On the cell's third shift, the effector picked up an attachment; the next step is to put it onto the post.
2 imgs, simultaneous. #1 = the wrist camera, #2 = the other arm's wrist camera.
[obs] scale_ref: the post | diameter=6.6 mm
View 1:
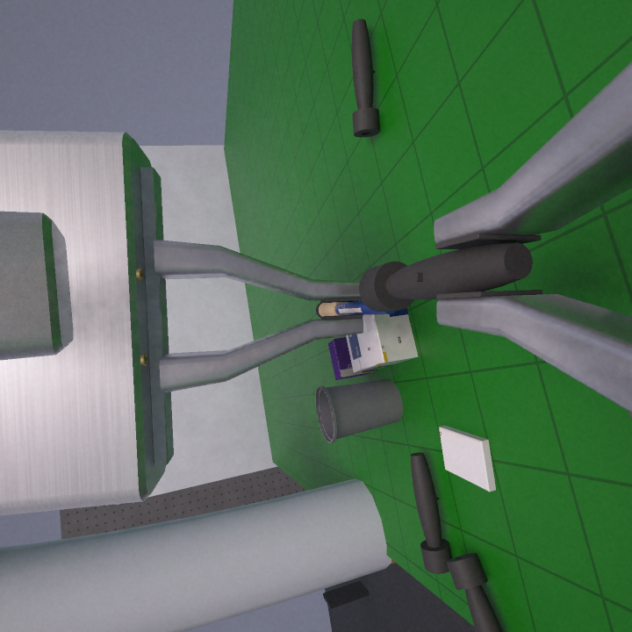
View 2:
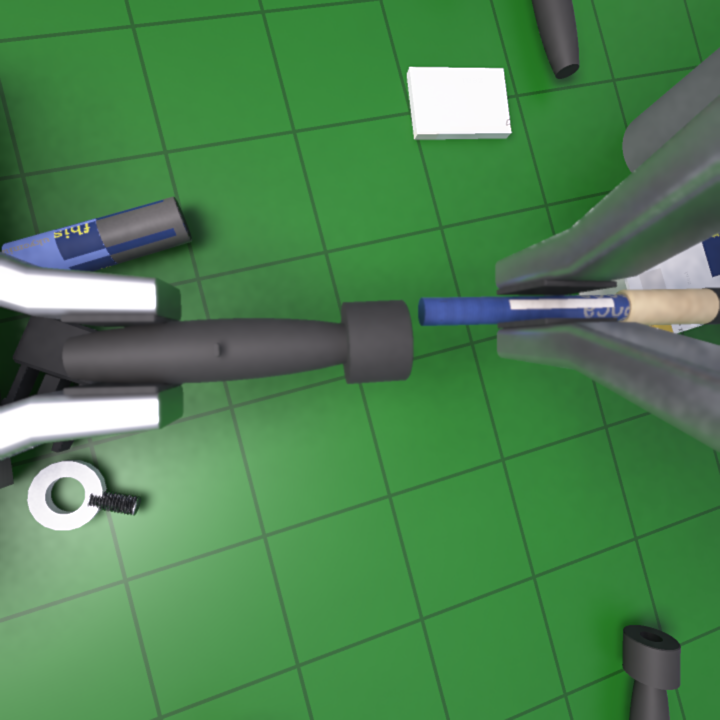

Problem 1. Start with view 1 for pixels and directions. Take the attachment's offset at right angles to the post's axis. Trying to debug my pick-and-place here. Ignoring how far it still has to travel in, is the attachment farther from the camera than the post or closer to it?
Closer
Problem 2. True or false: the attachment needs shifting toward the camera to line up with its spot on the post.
False
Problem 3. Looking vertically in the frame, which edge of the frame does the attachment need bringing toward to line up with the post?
The bottom edge
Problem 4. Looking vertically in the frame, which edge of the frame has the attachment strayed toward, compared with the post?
The top edge
